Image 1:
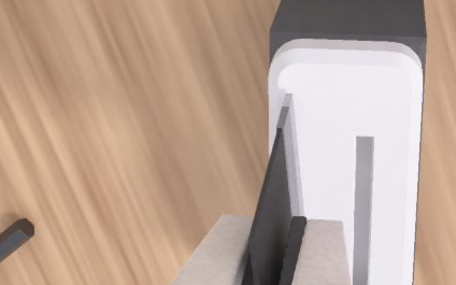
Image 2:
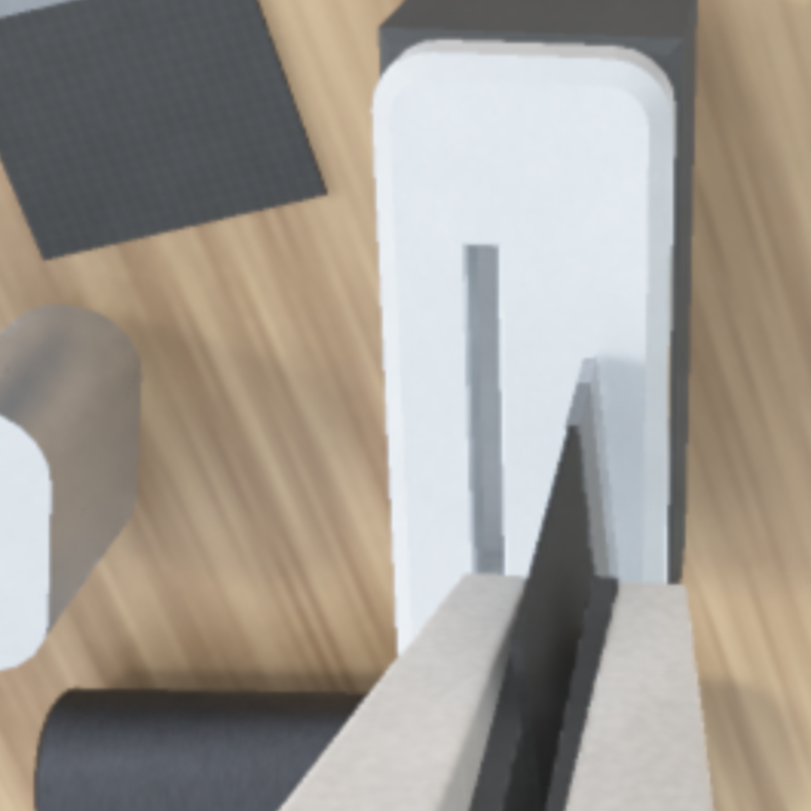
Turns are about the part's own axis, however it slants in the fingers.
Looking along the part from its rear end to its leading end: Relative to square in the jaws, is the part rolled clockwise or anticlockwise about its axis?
anticlockwise
